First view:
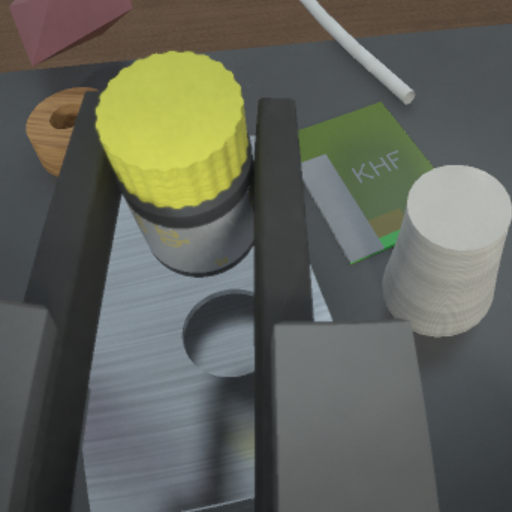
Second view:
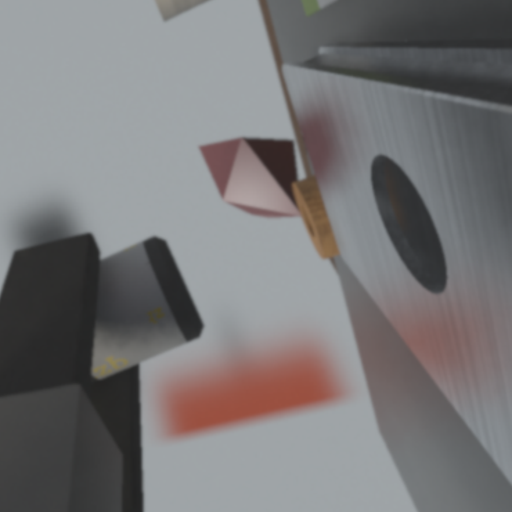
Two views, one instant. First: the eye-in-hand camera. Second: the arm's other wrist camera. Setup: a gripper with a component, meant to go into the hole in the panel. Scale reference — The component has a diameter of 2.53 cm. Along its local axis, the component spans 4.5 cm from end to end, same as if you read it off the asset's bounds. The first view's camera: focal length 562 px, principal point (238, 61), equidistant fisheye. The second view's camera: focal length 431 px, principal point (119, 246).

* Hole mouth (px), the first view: (231, 331)
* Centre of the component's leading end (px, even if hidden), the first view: (202, 228)
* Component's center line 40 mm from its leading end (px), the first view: (173, 124)
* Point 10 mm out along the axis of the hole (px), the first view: (226, 315)
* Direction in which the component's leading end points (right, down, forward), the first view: [0.07, 0.67, 0.74]
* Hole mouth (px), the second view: (404, 223)
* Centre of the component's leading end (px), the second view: (184, 282)
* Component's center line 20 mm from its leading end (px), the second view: (106, 316)
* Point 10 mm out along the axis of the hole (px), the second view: (349, 241)
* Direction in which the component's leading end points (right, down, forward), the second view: [0.91, -0.41, -0.11]
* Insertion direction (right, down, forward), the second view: [0.89, -0.34, -0.29]
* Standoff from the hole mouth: 44.3 mm
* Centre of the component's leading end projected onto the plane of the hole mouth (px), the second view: (392, 211)
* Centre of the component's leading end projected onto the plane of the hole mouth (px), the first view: (230, 316)
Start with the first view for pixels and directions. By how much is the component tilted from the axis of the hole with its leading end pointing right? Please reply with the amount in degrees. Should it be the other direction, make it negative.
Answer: 0
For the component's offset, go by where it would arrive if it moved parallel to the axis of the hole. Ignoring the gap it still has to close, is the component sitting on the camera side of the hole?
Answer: No
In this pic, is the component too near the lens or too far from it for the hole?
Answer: Too far
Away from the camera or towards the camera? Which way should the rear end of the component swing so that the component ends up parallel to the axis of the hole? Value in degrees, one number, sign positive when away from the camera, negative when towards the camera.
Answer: 11
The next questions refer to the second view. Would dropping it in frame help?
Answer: Yes
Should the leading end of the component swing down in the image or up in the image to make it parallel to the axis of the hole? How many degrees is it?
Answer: Down, 5°
